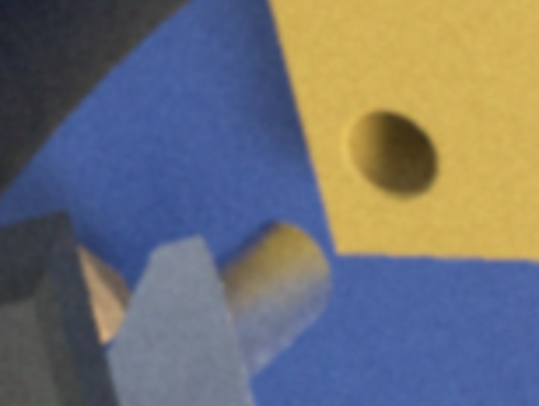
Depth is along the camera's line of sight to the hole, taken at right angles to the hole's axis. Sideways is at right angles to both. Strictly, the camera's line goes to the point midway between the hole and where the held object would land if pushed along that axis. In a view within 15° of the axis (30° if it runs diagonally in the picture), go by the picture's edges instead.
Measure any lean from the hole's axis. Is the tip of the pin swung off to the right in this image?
Yes.
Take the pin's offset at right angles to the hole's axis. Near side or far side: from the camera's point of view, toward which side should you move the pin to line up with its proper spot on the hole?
Near side
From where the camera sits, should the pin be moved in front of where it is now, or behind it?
in front
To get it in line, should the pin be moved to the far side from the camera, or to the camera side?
To the camera side, 4.2 mm.
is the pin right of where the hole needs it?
no
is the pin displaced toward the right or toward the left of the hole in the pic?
toward the left
